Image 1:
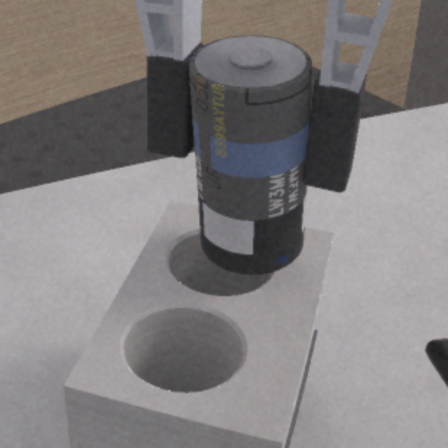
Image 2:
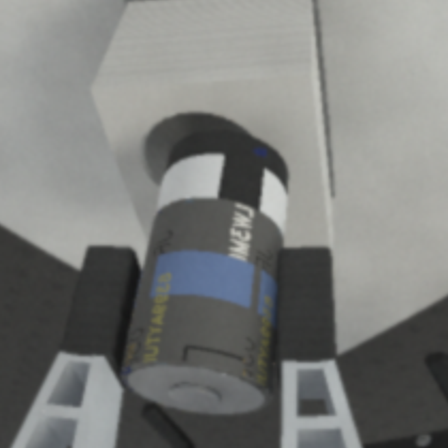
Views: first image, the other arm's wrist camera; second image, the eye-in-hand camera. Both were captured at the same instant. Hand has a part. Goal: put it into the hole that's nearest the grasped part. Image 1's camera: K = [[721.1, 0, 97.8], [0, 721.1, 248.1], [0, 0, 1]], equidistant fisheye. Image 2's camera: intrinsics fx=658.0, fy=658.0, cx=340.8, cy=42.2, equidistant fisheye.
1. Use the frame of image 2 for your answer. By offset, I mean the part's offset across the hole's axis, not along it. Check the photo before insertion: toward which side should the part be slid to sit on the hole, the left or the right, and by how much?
The left, 6.1 mm
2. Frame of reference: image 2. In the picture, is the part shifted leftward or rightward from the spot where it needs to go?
It's shifted rightward.
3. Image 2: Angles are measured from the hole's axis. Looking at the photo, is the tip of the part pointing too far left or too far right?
It's pointing too far right.
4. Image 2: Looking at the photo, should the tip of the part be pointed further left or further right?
It should be pointed further left.
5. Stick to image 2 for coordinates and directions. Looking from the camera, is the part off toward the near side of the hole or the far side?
Near side
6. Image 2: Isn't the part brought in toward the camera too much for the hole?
Yes
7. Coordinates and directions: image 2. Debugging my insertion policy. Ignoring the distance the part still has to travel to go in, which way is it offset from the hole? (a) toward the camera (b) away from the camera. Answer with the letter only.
a
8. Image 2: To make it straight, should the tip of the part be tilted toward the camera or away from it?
The tip should be tilted 6.9° away from the camera.
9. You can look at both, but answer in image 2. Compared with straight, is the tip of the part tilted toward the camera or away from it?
The tip is tilted 6.9° toward the camera.
